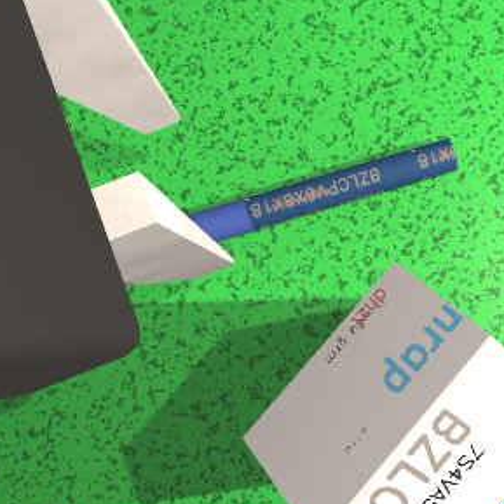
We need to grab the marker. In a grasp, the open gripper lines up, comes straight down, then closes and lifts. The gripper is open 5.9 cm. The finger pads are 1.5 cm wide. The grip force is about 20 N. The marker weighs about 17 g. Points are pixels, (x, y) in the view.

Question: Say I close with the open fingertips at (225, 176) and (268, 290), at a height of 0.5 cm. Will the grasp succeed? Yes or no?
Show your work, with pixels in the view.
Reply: Way in: clear.
The fingers overlap it by 1.1 cm from their tips.
Width at the pads: 1.5 cm
Once gripped, the pads press on it head-on.
Weight: about 17 g
Center of mass: (311, 196), 3.3 cm horizontally from the middle of where it's gripped
The pads can hold that.
Answer: Yes
